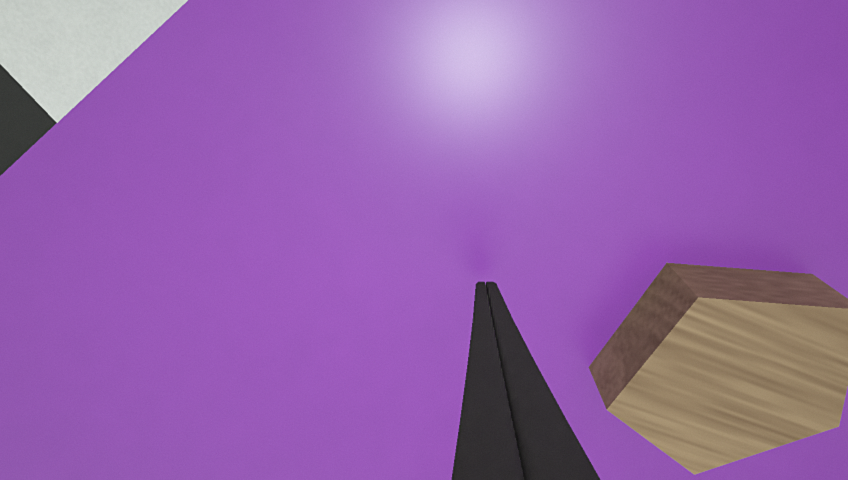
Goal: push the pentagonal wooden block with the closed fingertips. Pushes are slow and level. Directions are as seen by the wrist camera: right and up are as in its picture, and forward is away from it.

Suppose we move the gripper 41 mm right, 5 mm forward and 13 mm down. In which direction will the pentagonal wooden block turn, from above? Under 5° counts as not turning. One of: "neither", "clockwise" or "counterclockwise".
neither
